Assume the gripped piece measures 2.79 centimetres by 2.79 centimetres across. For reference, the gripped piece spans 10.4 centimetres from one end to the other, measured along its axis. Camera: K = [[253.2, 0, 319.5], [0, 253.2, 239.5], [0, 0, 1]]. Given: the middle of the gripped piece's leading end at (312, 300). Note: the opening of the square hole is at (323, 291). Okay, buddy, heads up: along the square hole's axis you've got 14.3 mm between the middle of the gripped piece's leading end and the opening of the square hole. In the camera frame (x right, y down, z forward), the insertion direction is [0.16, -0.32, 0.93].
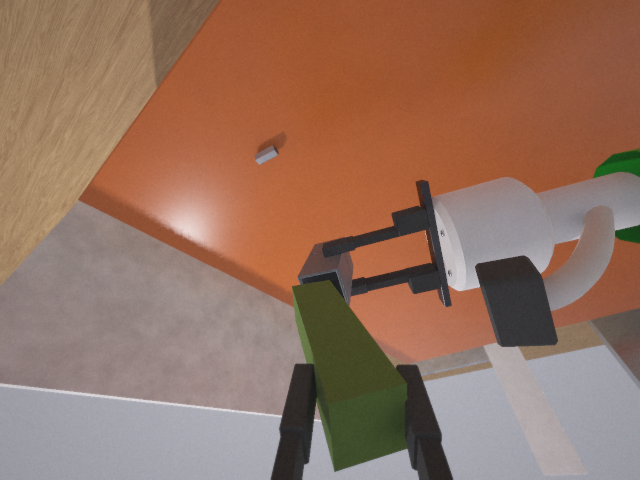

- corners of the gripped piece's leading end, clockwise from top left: (291, 286), (329, 279), (332, 314), (295, 321)
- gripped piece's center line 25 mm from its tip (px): (320, 317)
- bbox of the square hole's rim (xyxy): [301, 271, 345, 310]
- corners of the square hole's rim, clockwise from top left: (301, 279), (335, 271), (345, 303), (312, 310)
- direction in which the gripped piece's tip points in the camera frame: [-0.22, -0.19, 0.96]
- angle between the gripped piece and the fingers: 19 deg
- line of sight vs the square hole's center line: 31 deg
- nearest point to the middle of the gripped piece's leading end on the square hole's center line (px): (320, 301)
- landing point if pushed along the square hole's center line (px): (316, 290)
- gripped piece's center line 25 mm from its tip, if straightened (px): (305, 322)
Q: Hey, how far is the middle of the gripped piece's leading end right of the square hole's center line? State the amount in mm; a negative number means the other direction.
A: -5.8
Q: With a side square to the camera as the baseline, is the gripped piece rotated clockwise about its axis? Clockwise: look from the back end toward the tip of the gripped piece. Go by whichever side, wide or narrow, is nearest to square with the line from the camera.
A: yes
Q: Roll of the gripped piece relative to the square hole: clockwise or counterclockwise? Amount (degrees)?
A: 13 deg clockwise
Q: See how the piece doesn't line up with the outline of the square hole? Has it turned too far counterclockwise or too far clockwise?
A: clockwise
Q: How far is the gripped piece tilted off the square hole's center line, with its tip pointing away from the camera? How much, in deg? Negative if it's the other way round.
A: +14
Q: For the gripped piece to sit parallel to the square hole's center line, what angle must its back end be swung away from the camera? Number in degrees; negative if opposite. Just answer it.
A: +14
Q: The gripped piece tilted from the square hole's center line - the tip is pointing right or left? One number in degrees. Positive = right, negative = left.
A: -19
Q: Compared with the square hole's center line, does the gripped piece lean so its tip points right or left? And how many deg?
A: 19 deg left
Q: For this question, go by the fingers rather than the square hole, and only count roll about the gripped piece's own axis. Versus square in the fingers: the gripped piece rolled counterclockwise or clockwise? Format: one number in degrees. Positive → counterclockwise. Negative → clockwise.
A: +1
